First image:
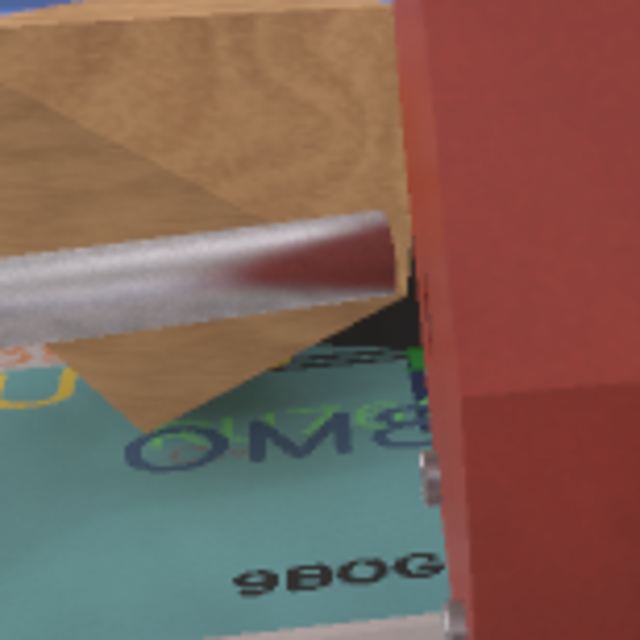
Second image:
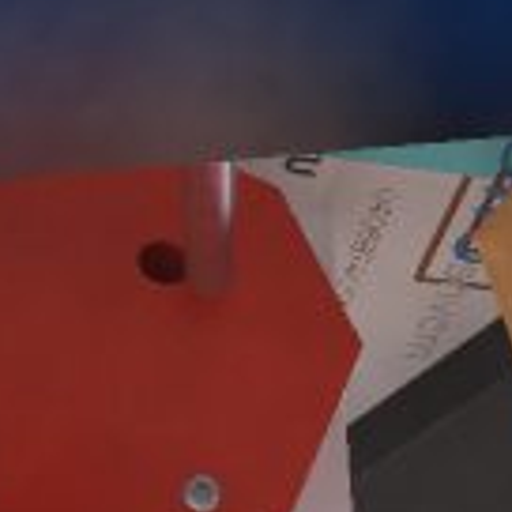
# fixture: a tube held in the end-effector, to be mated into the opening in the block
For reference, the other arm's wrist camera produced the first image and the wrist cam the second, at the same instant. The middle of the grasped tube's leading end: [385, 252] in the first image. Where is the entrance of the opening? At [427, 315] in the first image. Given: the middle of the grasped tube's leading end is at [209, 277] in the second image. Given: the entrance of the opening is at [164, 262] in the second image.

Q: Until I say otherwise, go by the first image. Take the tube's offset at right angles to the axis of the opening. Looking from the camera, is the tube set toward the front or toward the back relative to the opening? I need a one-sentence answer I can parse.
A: It is set toward the back.
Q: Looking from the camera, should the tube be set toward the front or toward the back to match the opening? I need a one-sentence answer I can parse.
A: It should be set toward the front.
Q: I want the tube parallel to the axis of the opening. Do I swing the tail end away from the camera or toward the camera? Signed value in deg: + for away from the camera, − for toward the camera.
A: 11.4
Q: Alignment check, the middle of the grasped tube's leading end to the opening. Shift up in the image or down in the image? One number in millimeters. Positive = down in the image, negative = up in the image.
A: 5.0
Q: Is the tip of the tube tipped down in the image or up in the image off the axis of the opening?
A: up
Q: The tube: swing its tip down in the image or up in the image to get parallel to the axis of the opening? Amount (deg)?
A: down, 3.1°
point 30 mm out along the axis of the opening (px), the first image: [8, 351]
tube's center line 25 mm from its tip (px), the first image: [45, 297]
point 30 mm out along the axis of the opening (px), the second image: [208, 106]
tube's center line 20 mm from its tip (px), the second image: [208, 174]
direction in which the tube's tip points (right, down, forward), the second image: [0.00, 0.67, 0.74]
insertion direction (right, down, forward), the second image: [-0.20, 0.66, 0.72]
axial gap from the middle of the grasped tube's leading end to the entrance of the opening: 2.6 mm
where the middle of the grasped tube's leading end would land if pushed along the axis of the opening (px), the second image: [206, 288]
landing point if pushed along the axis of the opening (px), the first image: [420, 250]
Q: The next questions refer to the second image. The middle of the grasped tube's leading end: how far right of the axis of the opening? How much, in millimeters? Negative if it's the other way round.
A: 6.3
